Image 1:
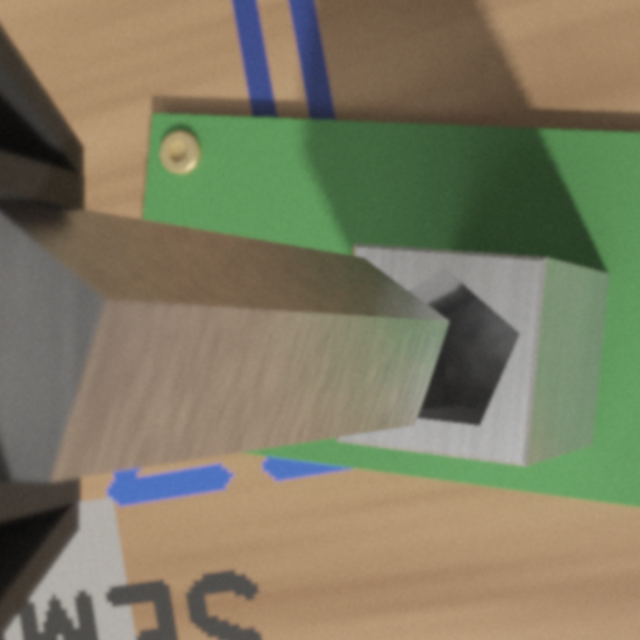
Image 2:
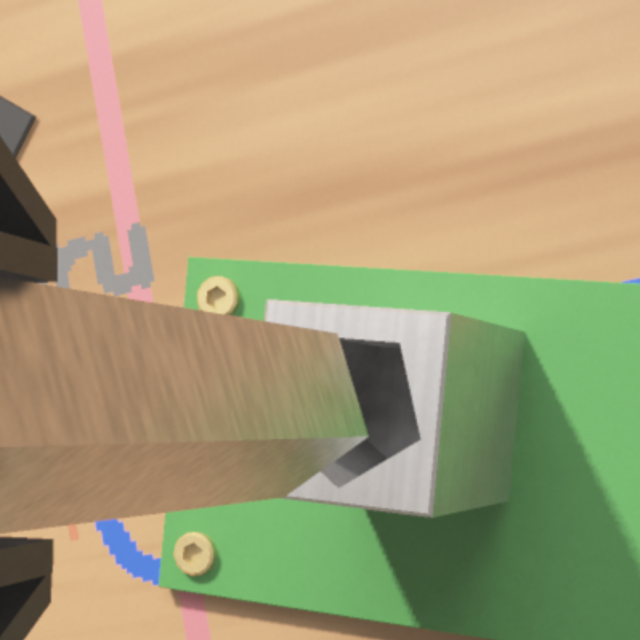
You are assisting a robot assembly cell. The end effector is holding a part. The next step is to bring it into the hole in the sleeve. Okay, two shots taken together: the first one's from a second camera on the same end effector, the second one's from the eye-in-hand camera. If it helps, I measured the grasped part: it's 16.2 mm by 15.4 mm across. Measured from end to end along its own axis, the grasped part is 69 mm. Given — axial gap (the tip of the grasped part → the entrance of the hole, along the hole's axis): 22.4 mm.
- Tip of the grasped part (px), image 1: (362,349)
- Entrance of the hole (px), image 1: (437,352)
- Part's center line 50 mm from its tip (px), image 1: (125,348)
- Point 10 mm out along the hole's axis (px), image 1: (411,352)
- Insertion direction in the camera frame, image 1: [0.43, 0.02, 0.90]
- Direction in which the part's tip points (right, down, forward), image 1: [0.43, 0.02, 0.90]
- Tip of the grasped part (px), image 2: (285,406)
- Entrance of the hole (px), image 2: (346,405)
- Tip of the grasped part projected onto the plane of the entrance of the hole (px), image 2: (355,408)
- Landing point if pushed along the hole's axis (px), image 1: (427,349)

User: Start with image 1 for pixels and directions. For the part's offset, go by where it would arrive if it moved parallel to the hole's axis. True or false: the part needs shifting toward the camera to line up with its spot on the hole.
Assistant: True

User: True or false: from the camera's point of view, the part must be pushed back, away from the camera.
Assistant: False

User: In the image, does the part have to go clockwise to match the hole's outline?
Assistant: Yes.

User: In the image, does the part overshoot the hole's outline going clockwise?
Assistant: No.
